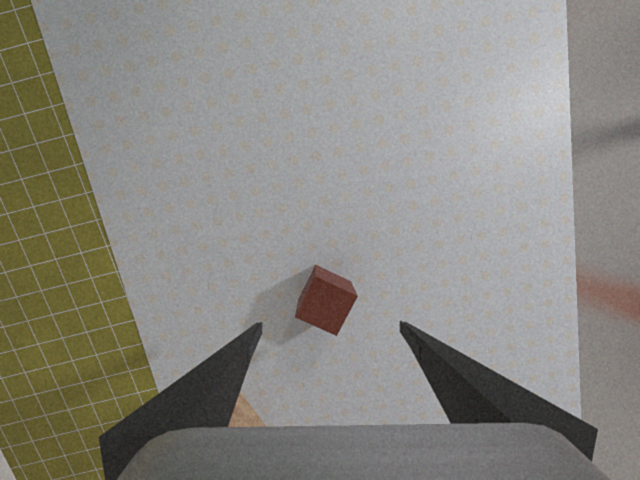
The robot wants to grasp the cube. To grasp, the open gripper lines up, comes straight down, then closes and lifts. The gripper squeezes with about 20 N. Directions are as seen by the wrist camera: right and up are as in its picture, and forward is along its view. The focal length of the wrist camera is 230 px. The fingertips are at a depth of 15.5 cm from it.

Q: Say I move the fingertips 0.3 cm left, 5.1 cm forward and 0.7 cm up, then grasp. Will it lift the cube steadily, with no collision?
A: Yes

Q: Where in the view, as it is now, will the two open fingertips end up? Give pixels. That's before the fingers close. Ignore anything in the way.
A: (273, 297) and (376, 296)

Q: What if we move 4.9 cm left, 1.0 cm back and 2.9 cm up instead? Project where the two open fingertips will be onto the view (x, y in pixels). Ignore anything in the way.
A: (180, 286) and (327, 285)

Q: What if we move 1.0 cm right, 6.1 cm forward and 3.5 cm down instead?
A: (289, 339) and (388, 338)

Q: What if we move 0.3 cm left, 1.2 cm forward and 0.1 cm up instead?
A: (262, 318) and (389, 318)

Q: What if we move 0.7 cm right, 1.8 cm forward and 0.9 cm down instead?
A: (278, 329) and (400, 328)
